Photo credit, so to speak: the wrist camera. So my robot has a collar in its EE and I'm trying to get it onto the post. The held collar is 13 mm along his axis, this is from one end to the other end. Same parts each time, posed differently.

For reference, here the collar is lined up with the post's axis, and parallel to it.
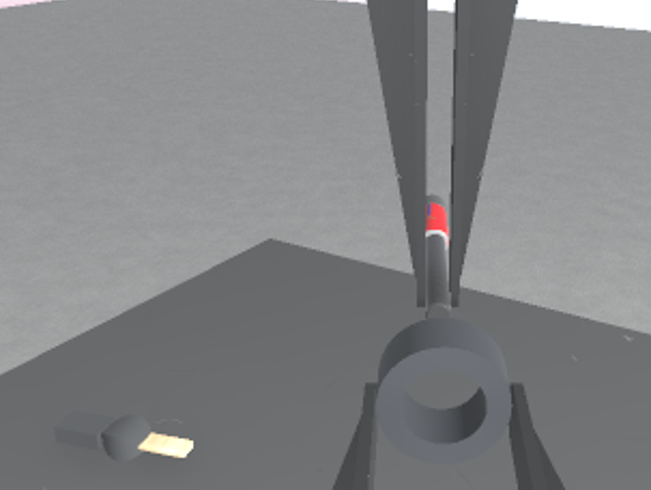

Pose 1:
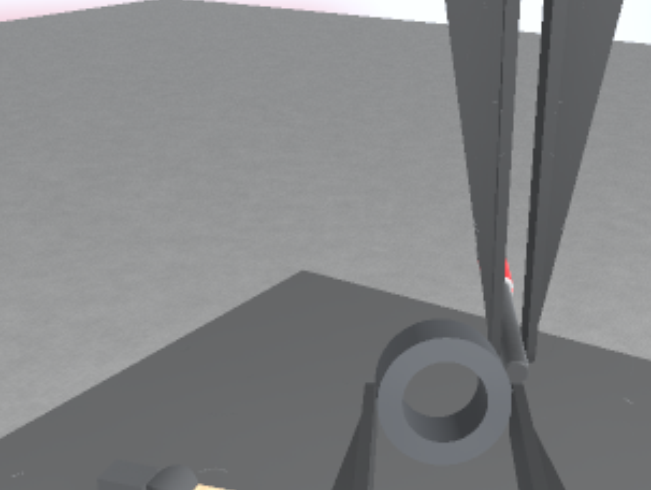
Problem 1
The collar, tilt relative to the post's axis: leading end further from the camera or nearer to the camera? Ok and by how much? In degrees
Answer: 8.2° further
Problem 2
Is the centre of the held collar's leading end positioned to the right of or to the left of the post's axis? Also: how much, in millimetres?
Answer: 17.0 mm left

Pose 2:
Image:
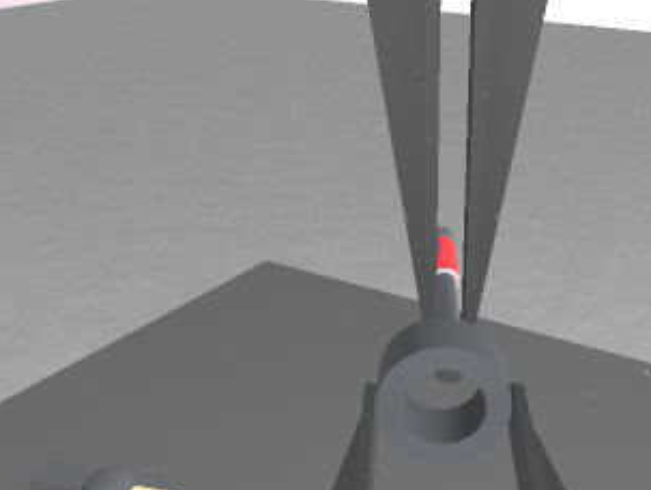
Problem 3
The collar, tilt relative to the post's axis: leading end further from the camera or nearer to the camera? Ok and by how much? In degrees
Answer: 0.0°
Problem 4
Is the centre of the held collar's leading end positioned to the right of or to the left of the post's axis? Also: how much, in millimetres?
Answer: 1.9 mm left
